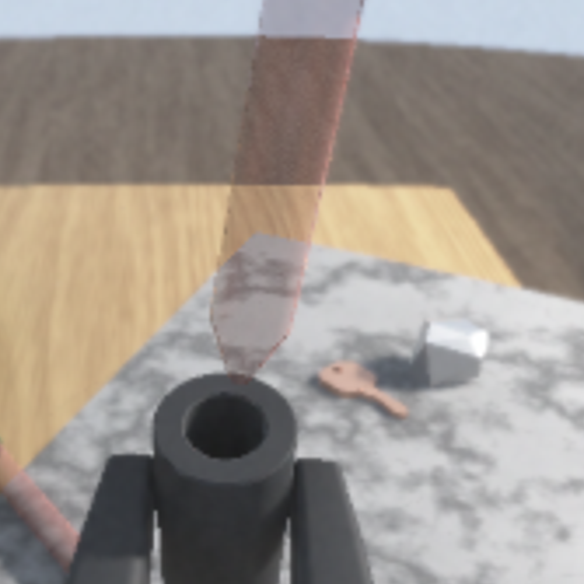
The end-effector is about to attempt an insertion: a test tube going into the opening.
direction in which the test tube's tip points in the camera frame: [-0.14, 0.79, 0.60]
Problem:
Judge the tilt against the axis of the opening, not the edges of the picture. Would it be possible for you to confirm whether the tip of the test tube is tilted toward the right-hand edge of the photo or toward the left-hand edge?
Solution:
It is tilted toward the left-hand edge.
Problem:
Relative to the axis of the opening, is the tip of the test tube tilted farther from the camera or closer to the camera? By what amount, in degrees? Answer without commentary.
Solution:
10° closer
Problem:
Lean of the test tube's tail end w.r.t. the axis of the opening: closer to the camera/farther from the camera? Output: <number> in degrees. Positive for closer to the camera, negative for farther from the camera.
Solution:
-10
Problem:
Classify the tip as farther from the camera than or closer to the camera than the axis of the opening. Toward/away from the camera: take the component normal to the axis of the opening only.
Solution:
closer
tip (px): (238, 378)
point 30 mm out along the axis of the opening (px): (229, 252)
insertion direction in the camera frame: [0.00, 0.68, 0.73]
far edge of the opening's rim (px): (226, 394)
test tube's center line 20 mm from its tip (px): (267, 235)
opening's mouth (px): (225, 425)
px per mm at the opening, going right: 7.6
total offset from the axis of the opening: 3.4 mm
